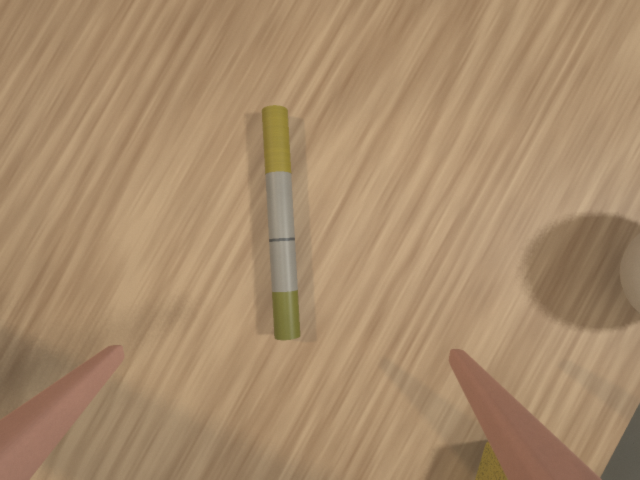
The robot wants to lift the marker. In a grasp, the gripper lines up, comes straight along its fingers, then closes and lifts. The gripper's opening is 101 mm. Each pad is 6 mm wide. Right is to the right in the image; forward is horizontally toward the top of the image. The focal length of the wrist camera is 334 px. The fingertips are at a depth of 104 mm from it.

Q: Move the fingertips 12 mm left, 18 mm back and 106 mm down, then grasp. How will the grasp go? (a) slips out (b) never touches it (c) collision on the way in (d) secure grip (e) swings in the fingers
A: d

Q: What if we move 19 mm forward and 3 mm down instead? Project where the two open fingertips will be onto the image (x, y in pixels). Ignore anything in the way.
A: [129, 287] and [445, 291]

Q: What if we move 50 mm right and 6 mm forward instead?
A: [284, 331] and [609, 335]
